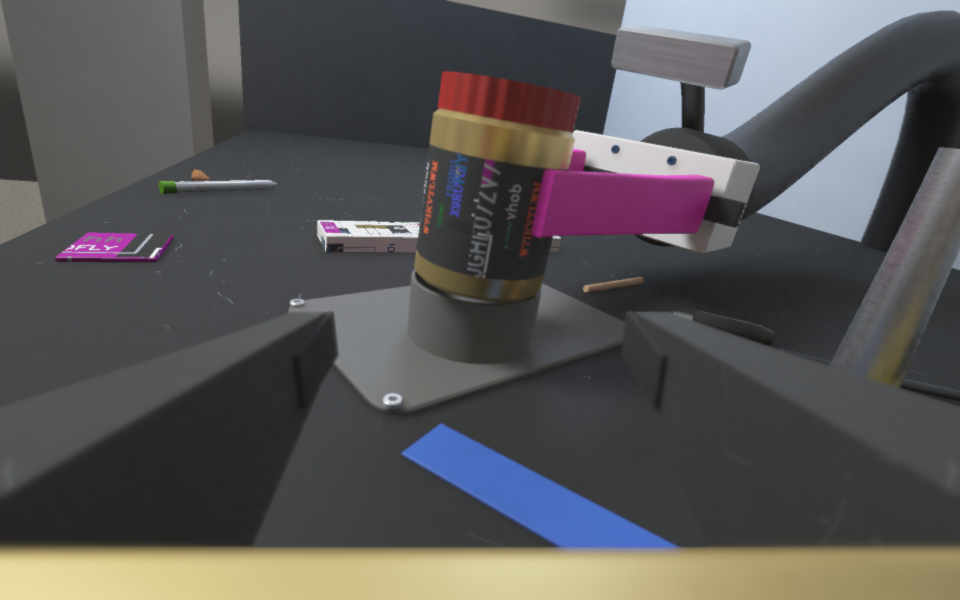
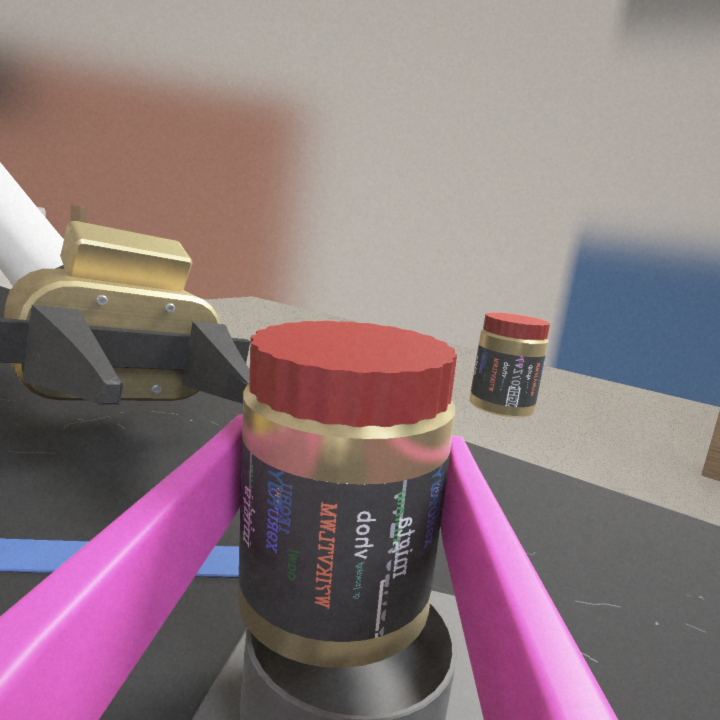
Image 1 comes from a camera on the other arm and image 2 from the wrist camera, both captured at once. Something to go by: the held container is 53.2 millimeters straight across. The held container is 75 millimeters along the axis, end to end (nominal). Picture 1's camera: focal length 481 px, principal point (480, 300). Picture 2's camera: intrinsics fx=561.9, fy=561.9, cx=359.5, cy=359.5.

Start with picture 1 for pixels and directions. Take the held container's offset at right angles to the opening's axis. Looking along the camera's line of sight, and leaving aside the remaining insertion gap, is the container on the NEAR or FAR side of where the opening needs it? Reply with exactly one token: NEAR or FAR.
NEAR
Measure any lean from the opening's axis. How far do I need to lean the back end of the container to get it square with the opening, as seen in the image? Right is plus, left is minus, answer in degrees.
-2°
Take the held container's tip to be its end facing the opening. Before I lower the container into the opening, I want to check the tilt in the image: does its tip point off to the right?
No
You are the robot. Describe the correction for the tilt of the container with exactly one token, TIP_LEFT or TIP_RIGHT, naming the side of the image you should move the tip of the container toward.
TIP_RIGHT
